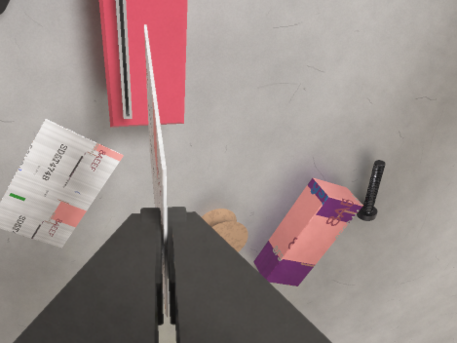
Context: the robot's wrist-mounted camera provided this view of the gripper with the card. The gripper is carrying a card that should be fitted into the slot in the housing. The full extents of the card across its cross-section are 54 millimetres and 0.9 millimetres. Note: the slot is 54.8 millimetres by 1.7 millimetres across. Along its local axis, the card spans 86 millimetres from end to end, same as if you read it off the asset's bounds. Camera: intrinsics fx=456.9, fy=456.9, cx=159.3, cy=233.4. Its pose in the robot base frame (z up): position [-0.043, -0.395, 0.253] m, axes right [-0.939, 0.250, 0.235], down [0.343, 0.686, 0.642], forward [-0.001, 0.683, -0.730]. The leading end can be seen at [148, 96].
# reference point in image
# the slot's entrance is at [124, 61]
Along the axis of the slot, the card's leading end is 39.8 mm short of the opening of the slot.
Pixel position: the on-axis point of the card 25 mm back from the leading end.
[152, 129]
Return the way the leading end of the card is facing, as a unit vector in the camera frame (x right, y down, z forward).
[-0.07, -0.69, 0.72]
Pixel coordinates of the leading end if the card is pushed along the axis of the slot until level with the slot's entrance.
[142, 58]
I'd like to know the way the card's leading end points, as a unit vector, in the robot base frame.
[-0.17, 0.00, -0.99]
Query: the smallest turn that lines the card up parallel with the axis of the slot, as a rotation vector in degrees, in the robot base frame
[2, -2, 0]
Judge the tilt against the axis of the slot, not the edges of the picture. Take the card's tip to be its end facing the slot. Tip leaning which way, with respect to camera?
Toward the camera.
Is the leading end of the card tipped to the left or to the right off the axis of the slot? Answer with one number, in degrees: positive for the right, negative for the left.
1
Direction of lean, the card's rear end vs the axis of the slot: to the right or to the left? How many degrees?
left, 1°
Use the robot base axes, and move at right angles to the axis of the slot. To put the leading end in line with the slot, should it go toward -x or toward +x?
+x
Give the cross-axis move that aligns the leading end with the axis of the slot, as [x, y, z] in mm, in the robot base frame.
[8.1, -1.0, -1.2]
